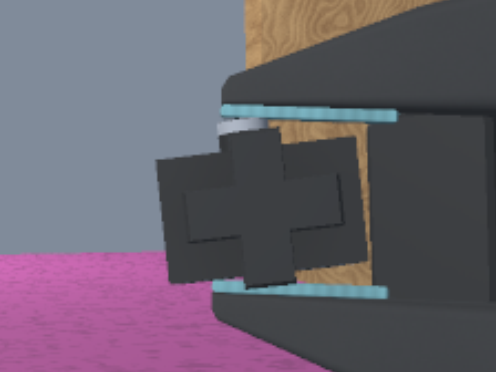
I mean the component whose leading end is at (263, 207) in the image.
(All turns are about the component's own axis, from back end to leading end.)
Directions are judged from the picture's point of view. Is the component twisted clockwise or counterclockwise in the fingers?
Counterclockwise

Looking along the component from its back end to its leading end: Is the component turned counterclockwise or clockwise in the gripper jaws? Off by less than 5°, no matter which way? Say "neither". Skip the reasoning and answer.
Clockwise

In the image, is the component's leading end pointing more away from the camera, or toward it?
Toward
